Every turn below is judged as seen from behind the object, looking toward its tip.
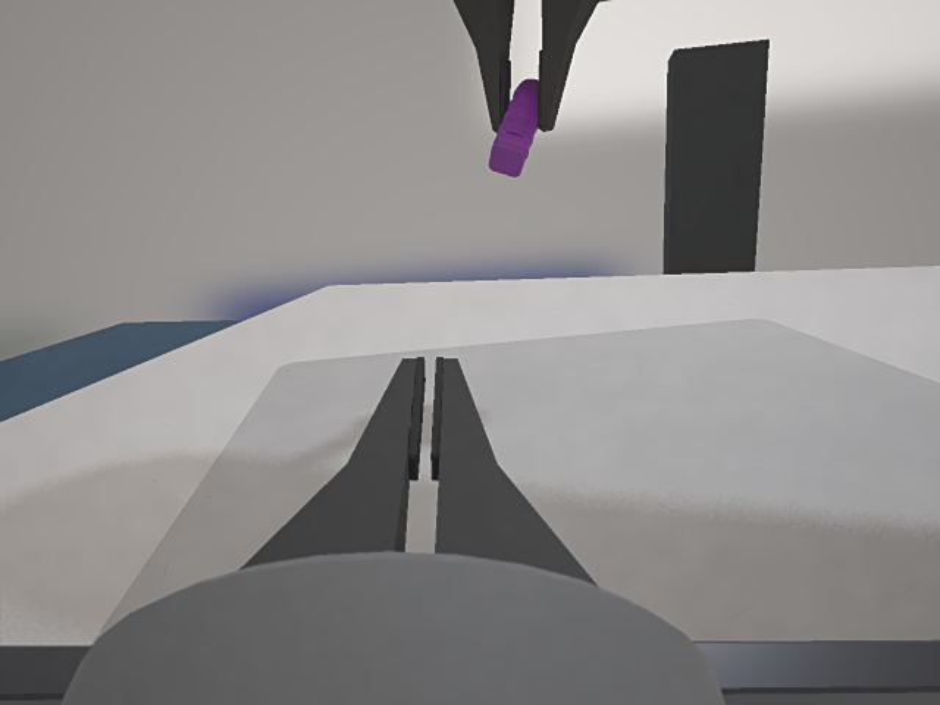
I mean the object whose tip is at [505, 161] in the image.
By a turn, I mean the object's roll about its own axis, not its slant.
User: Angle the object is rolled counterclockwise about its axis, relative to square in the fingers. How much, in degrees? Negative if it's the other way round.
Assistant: 26
